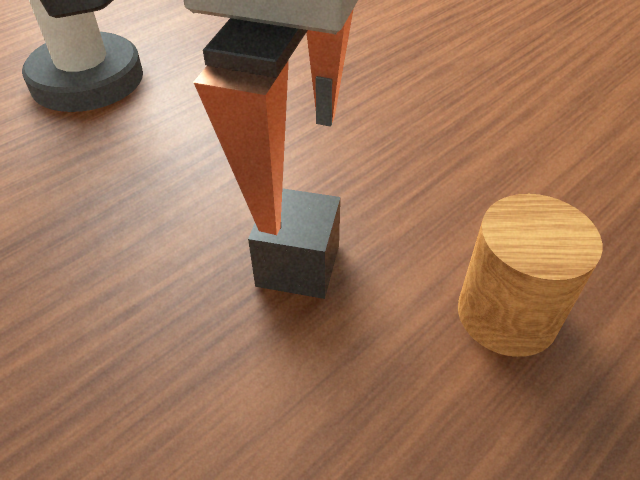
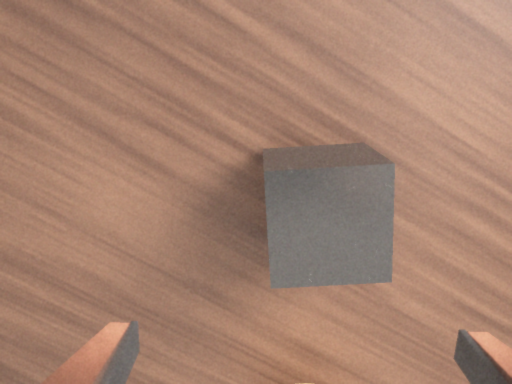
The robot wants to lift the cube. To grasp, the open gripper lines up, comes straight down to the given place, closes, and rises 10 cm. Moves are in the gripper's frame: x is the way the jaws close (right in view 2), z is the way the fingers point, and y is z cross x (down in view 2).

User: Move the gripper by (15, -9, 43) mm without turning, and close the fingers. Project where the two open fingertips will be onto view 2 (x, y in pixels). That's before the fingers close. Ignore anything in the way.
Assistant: (223, 230) and (447, 236)

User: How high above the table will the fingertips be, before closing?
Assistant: 45 mm

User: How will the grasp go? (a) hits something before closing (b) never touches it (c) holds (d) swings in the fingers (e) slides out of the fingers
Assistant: b

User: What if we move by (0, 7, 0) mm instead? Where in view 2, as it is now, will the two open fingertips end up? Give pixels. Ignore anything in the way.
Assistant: (140, 361) and (450, 369)

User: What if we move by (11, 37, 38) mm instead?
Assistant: (209, 366) and (422, 371)

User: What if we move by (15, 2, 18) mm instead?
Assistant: (212, 302) and (478, 309)

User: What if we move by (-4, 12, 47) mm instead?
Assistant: (167, 282) and (377, 287)

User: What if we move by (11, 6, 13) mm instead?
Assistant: (197, 327) and (472, 334)
